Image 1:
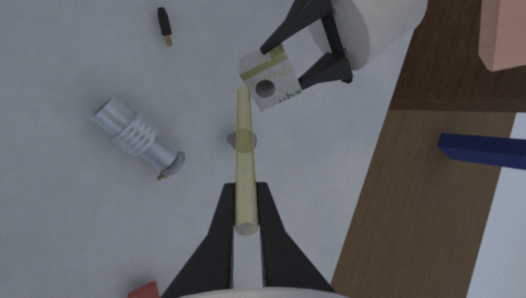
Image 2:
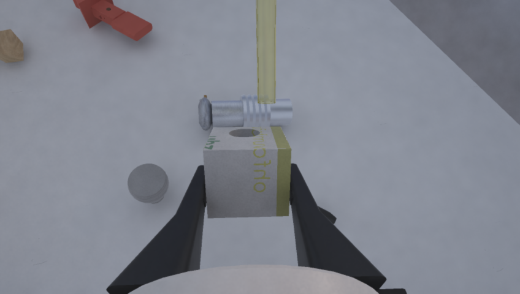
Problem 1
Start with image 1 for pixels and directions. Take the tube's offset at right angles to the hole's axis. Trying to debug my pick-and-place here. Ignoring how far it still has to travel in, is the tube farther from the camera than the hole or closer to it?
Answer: Closer
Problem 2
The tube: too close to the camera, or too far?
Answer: Too close
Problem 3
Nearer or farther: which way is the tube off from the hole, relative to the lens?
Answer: Nearer
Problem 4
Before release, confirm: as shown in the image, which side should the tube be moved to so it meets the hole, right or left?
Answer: Right
